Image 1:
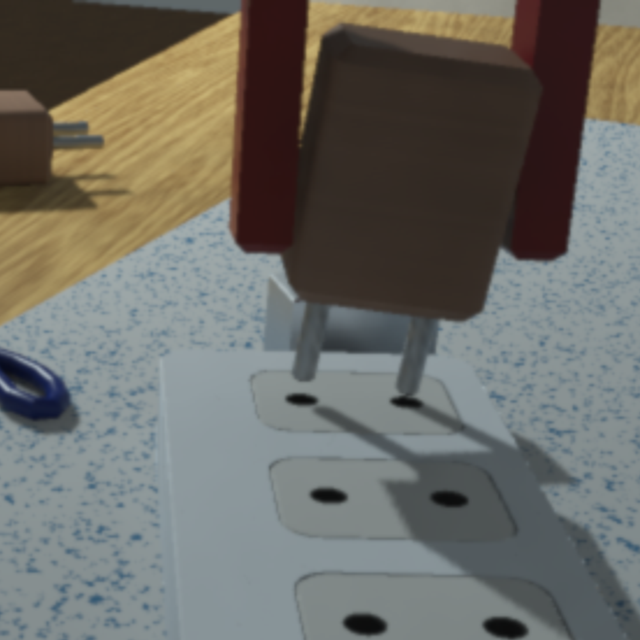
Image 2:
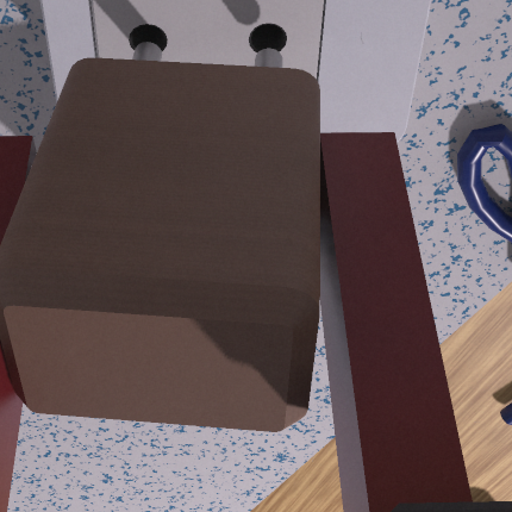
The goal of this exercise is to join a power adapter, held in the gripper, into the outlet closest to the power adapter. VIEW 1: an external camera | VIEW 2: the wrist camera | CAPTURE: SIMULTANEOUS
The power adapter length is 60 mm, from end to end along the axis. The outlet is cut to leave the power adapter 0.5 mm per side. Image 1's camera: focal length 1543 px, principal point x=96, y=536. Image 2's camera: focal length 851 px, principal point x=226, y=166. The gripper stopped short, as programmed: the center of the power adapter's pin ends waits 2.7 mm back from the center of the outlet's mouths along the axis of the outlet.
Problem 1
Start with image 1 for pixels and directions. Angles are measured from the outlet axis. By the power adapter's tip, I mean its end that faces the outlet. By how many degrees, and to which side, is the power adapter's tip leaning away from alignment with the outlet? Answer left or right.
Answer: 6 degrees, left
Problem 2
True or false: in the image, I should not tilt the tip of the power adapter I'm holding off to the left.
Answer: True
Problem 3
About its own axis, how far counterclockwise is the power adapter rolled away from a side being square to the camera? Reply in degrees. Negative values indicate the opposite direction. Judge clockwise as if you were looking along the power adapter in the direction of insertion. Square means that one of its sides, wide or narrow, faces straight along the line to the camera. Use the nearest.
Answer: 13
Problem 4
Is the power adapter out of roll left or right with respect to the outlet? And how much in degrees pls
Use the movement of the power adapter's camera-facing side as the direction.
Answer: 0°
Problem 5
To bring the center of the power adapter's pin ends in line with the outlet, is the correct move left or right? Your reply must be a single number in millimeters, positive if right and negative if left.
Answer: 0.3
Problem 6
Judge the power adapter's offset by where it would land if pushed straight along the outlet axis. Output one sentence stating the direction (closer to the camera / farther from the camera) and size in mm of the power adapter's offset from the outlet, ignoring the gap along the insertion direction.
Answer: The power adapter is 1.0 mm farther from the camera.
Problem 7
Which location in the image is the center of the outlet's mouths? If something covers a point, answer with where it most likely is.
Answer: x=354, y=401
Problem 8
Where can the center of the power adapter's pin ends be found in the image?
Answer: x=354, y=385
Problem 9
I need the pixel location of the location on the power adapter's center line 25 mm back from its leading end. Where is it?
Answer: x=384, y=252
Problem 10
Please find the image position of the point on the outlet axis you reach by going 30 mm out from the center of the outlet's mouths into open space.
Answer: x=371, y=238
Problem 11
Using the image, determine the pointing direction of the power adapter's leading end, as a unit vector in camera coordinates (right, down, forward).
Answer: [-0.13, 0.87, 0.48]
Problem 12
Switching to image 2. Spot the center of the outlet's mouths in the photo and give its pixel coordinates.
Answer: x=208, y=39
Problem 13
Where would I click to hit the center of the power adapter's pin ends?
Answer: x=208, y=55
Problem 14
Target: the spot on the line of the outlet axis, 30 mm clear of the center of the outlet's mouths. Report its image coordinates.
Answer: x=209, y=166
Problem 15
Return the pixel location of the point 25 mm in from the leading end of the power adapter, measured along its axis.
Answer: x=190, y=157
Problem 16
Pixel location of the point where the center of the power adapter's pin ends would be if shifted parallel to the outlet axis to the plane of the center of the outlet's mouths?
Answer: x=208, y=45
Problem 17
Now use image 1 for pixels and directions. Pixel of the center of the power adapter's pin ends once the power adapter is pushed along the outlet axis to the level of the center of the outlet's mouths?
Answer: x=352, y=398
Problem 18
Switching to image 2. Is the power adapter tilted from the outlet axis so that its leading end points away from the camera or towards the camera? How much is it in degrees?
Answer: 1° away
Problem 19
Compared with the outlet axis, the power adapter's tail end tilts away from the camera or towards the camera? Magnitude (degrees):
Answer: 1° towards
